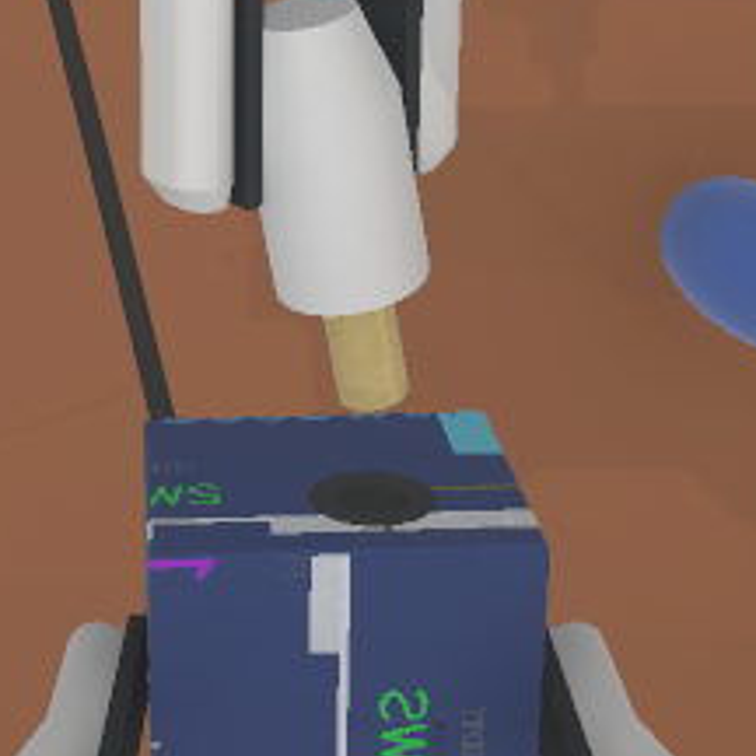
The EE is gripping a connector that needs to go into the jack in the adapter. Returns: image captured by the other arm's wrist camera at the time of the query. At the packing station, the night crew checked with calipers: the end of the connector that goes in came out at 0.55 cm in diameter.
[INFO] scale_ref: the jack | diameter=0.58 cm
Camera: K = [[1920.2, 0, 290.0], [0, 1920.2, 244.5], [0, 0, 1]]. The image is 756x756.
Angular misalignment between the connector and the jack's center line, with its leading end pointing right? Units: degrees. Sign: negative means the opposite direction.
10
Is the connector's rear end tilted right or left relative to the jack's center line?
Left
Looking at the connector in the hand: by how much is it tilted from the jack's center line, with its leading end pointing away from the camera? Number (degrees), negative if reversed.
9
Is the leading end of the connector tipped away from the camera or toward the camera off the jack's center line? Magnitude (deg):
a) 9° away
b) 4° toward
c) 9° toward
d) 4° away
a
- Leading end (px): (375, 401)
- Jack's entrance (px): (372, 498)
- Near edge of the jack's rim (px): (372, 513)
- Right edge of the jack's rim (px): (408, 499)
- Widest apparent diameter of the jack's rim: 72 px
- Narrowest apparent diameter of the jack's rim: 31 px
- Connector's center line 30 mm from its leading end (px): (309, 44)
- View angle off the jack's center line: 65°
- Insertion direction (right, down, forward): [-0.01, 0.95, 0.30]
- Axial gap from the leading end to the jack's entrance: 8.3 mm
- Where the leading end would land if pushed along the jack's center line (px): (372, 497)
